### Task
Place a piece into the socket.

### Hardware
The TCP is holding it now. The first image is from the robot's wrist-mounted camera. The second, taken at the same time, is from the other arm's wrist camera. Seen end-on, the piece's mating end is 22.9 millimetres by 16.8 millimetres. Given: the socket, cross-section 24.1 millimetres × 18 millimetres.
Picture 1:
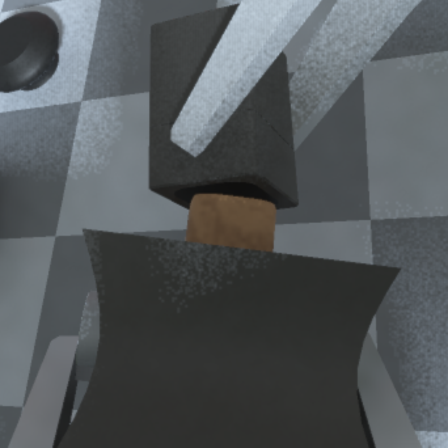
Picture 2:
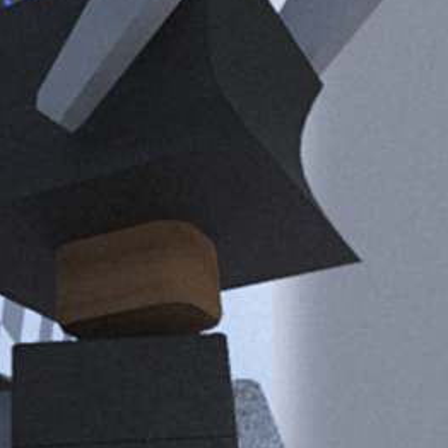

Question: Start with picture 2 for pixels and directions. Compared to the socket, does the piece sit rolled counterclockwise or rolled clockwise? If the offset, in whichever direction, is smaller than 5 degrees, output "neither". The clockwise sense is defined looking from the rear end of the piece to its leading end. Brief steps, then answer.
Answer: Across its leading end, its midline runs from [77, 339] to [208, 312]
Matched to the socket, that would run from [67, 330] to [213, 323]
So it's rolled about 27° clockwise
Answer: clockwise
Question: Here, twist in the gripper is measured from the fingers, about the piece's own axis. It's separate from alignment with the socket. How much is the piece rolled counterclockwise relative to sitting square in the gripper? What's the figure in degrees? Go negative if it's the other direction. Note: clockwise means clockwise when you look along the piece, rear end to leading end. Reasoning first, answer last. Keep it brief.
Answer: Across its leading end, its midline runs from [77, 339] to [208, 312]
Square in the fingers, that would run from [74, 338] to [210, 314]
So it's rolled about 4° clockwise
Answer: -4
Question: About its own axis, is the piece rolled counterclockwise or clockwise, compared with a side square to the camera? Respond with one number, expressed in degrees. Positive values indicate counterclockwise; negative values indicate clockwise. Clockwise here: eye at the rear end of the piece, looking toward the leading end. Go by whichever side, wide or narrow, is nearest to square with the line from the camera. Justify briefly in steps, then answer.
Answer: Across its leading end, its midline runs from [77, 339] to [208, 312]
Square to the camera, that would run from [67, 330] to [214, 322]
So it's rolled about 26° clockwise
Answer: -26
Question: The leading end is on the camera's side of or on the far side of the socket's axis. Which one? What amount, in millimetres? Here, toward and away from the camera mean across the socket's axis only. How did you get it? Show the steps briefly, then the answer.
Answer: Picture 2: leading end at [140, 326], socket at [119, 349]
Picture 1: leading end at [230, 207], socket at [227, 198]
Let g be the gap along the axis, d the offset away from picture 2's camera, and s the offset to the right in picture 2
s ≈ 3.3 mm
In picture 2 it looks 3.0 mm out along the axis: 0.99 g - 0.13 d = 3.0
In picture 1 it looks 0.6 mm across the axis (right is positive): -0.94 d - 0.35 s = 0.6
Solving: g = 2.8 mm, d = -1.9 mm
Answer: 1.9 mm to the camera's side
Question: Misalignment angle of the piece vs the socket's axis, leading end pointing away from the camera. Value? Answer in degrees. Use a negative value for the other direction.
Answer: -8
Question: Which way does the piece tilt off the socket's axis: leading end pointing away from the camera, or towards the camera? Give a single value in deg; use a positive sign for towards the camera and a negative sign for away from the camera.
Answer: 8
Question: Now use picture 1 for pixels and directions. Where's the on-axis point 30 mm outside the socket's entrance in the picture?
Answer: [233, 349]
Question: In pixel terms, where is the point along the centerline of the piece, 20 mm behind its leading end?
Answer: [220, 308]
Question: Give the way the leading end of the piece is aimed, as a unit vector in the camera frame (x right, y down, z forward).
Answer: [0.11, -0.93, 0.35]
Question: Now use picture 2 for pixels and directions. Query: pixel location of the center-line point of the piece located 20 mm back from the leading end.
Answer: [133, 203]
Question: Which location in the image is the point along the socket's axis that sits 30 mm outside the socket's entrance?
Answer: [109, 159]
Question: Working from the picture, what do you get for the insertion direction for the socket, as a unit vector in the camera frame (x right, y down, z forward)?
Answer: [0.05, 0.90, -0.44]
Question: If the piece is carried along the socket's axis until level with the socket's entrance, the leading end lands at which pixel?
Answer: [141, 346]
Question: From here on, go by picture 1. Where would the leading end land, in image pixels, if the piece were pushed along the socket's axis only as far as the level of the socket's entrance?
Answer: [230, 193]
